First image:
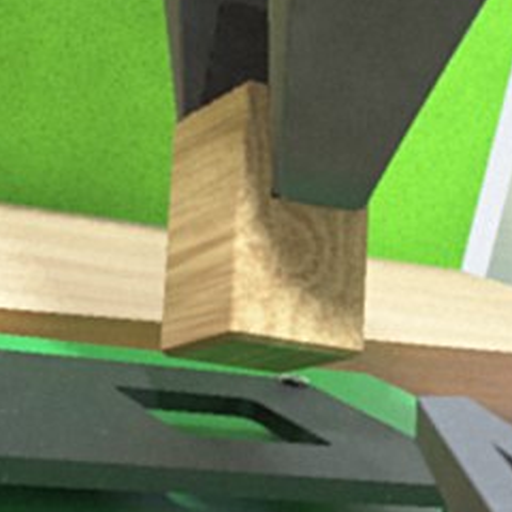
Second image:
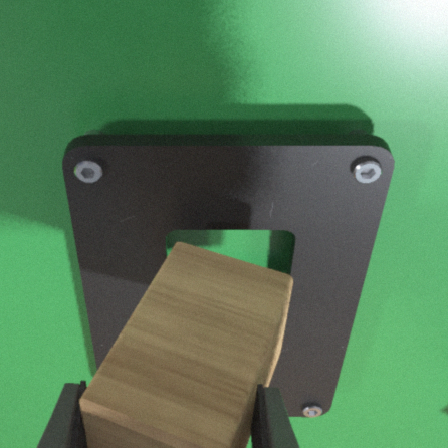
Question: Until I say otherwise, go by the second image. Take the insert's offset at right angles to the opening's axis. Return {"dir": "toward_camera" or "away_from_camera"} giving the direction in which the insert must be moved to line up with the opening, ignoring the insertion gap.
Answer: {"dir": "away_from_camera"}

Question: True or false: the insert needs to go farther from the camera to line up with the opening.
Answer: True

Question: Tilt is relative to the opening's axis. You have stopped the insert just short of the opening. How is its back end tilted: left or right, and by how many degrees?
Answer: Left, 22°

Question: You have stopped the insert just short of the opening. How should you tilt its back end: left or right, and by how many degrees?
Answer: Right, 22°

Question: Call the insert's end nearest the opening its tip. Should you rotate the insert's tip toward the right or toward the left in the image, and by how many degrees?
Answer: Toward the left, 22°

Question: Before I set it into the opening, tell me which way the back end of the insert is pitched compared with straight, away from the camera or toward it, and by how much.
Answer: Toward the camera by 4°

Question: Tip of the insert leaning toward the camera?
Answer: No

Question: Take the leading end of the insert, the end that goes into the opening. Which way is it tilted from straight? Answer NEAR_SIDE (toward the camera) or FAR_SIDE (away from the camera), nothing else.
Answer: FAR_SIDE
